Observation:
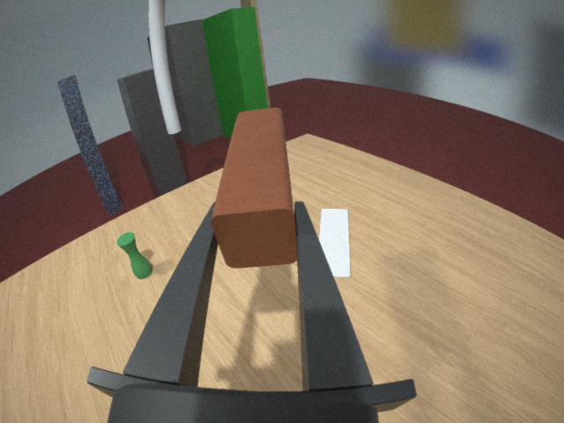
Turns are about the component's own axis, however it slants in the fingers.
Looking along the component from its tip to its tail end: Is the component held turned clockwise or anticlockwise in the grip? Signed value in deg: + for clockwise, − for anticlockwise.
6
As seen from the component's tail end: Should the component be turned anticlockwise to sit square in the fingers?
No
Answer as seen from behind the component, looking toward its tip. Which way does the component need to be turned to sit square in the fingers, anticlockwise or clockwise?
Clockwise
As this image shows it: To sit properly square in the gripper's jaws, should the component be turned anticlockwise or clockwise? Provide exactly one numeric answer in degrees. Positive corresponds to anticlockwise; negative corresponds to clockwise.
-6
